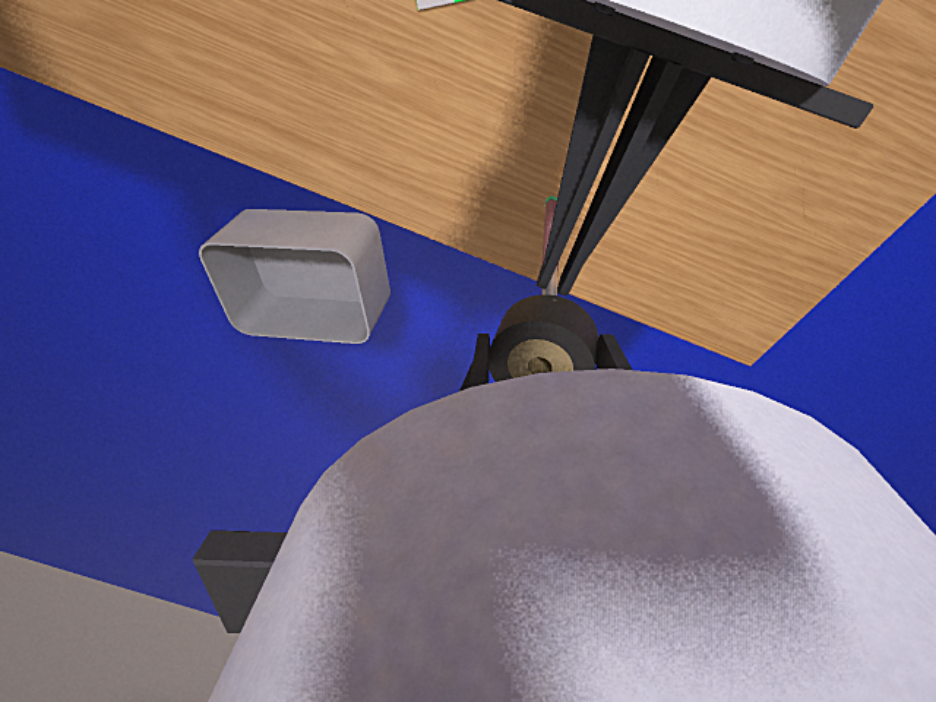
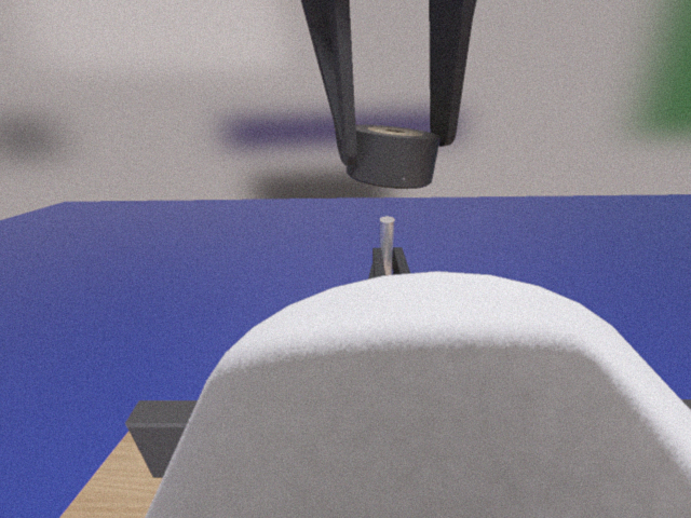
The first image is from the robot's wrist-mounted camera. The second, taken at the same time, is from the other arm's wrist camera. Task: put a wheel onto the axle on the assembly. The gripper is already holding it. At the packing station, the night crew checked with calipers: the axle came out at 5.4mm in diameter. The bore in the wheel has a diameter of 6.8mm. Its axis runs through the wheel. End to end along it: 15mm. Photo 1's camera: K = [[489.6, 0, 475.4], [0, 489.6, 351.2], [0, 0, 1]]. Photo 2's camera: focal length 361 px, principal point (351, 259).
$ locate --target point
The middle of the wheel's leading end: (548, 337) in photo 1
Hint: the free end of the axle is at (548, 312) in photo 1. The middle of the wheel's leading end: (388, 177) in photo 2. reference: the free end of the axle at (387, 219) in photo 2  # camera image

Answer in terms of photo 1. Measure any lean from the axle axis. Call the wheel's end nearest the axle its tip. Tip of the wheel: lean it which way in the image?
Left
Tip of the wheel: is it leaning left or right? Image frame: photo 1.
Right.
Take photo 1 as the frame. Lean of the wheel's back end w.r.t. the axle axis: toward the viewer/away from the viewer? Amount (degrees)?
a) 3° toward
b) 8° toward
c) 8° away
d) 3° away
d
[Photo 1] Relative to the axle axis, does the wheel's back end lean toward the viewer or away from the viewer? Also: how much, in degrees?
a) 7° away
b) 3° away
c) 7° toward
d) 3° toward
b
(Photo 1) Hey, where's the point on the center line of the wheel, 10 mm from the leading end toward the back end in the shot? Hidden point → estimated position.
(542, 356)
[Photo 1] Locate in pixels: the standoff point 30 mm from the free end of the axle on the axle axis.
(547, 362)
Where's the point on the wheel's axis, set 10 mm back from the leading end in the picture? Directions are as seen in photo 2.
(392, 147)
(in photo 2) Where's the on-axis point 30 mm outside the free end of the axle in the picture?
(390, 135)
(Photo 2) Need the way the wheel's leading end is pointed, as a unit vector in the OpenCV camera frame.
[-0.09, 0.89, 0.44]
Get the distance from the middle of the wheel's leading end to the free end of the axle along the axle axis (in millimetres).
15.8
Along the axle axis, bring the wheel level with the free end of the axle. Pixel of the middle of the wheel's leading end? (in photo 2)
(386, 219)
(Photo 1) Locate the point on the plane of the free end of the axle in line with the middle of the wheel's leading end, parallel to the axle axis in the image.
(548, 312)
